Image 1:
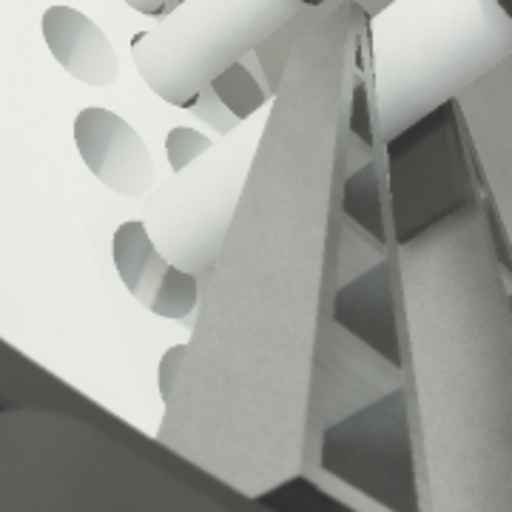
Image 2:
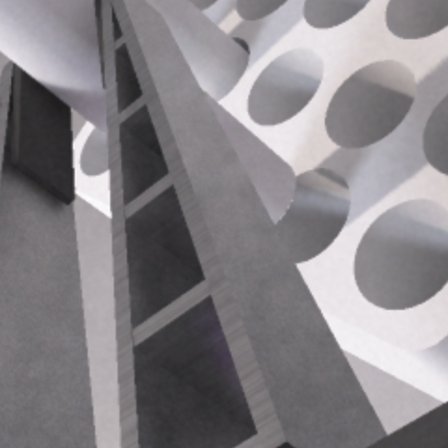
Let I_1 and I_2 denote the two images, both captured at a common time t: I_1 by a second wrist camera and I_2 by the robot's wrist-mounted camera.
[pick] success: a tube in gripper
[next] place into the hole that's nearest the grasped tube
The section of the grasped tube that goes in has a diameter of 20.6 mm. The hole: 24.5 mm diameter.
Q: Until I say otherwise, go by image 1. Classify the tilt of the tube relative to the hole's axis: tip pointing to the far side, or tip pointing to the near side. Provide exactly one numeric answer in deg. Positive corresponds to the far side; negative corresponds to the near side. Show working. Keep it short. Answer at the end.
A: If it were straight, the tube would be seen about 55° from end-on
It's seen about 57° from end-on
Its back end leans 57 - 55 = 2° to the far side, so its tip points to the near side
So: -2

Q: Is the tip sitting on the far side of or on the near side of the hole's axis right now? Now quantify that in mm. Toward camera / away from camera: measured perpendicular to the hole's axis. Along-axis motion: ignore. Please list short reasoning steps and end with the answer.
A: Image 1: tip at (175, 235), hole at (155, 268)
Image 2: tip at (261, 200), hole at (304, 215)
Let g be the gap along the axis, d the offset away from image 1's camera, and s the offset downward in image 1
s ≈ -3.3 mm
In image 1 it looks 7.6 mm out along the axis: 0.8 g + 0.6 d + 0.01 s = 7.6
In image 2 it looks 3.6 mm across the axis (down is positive): -0.77 d - 0.64 s = 3.6
Solving: g = 11.0 mm, d = -1.9 mm
So: Near side, 1.9 mm
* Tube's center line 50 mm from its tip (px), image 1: (350, 103)
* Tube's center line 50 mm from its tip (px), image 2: (106, 71)
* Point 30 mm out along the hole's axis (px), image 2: (218, 145)
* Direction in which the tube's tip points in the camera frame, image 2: [0.71, 0.60, 0.37]
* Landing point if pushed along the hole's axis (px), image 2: (291, 225)
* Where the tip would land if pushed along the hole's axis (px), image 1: (142, 259)

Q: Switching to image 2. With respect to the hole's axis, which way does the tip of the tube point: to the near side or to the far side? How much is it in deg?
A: Near side, 2 deg

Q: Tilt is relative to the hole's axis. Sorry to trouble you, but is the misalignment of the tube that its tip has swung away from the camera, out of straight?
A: No
